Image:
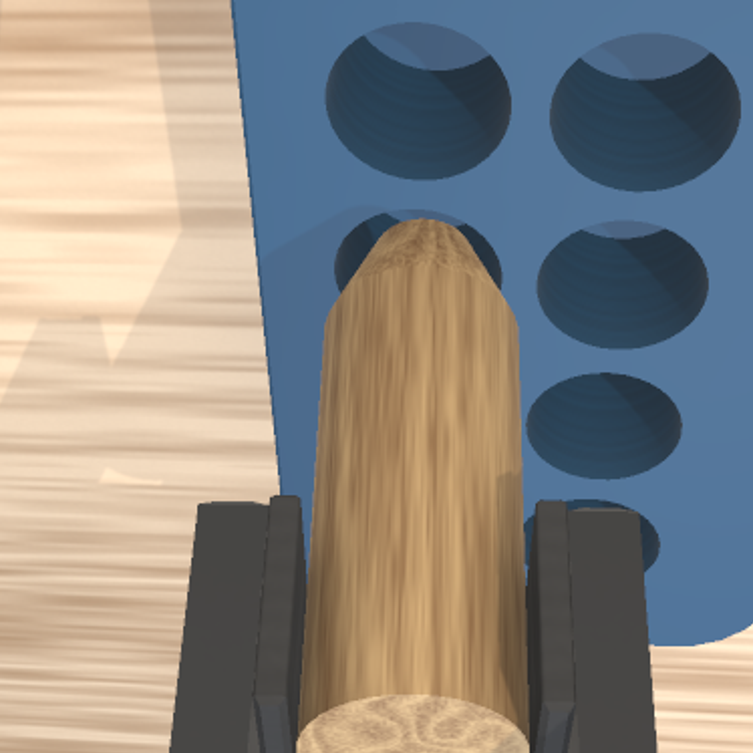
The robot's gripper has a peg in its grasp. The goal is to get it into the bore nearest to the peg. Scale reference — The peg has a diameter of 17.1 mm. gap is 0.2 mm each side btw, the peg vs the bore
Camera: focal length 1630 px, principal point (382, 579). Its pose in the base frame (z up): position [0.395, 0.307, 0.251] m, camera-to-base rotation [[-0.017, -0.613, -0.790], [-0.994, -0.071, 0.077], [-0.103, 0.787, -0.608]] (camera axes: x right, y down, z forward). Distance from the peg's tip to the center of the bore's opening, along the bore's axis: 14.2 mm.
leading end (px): (422, 255)
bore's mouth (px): (417, 104)
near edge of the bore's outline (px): (428, 23)
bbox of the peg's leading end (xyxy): [374, 219, 471, 289]
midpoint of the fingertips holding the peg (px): (416, 583)
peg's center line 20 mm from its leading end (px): (419, 423)
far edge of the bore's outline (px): (408, 179)
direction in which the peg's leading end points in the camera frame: [0.03, -0.82, 0.57]
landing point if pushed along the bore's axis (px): (435, 157)

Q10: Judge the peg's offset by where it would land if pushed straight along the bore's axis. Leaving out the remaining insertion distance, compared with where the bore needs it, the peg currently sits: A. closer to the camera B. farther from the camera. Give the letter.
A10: B

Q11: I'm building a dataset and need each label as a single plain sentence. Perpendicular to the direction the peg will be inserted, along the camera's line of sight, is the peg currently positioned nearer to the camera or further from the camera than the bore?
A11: It is positioned further from the camera.

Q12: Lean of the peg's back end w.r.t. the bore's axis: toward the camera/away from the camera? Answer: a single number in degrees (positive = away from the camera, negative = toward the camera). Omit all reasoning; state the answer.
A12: 3

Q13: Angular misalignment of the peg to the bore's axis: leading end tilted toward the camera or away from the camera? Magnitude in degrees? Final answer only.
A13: 3° toward

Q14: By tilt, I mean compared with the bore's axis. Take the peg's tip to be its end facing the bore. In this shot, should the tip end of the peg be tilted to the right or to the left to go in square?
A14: It should be tilted to the right.

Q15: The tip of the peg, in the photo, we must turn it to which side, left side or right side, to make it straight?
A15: right

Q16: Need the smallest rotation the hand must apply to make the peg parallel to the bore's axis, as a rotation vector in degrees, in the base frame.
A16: [-4, 3, 0]

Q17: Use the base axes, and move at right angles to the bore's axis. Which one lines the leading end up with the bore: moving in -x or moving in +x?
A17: +x

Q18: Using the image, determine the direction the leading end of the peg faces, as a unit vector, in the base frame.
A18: [0.05, 0.07, -1.00]

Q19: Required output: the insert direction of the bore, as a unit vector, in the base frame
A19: [0.00, 0.00, -1.00]
